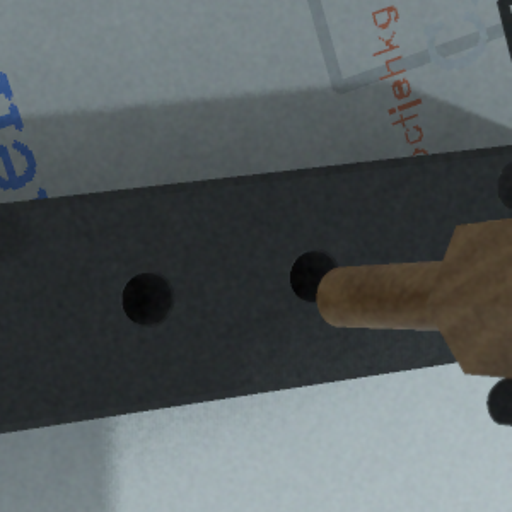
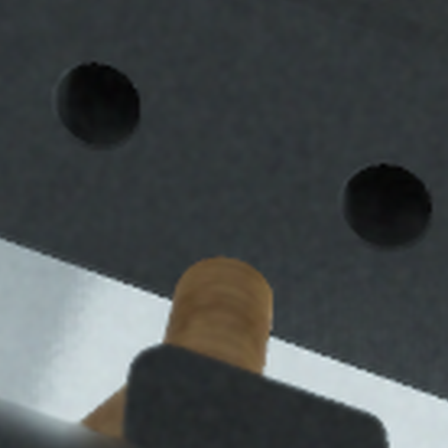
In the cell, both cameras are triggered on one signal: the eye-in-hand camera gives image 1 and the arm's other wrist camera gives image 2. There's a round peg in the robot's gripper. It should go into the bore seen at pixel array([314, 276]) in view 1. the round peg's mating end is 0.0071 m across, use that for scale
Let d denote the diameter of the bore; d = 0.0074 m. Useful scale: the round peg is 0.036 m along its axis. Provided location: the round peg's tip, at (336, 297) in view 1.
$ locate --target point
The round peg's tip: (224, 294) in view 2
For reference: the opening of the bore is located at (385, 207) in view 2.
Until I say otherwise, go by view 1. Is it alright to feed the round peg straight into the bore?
Not yet. Tilt the round peg's tail end 7° toward the camera, pivoting on its tip. Move the round peg 2.8 mm up in the image and 9.0 mm away from the camera. Then guide it straight in.

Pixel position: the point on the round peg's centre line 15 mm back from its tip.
(437, 295)

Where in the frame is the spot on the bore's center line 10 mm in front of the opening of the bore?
(357, 274)

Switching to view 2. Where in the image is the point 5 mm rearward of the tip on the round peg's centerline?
(217, 331)

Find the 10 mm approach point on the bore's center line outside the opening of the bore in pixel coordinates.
(370, 260)

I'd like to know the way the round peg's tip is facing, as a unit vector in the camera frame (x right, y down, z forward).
[0.11, -0.39, 0.92]

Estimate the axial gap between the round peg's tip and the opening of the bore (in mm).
19.3

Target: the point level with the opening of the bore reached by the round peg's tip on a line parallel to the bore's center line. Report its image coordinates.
(272, 189)

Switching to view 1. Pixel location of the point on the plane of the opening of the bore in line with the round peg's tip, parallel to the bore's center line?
(256, 297)

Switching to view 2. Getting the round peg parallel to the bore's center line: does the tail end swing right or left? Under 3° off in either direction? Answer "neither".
Left

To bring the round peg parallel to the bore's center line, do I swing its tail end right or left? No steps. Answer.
Left
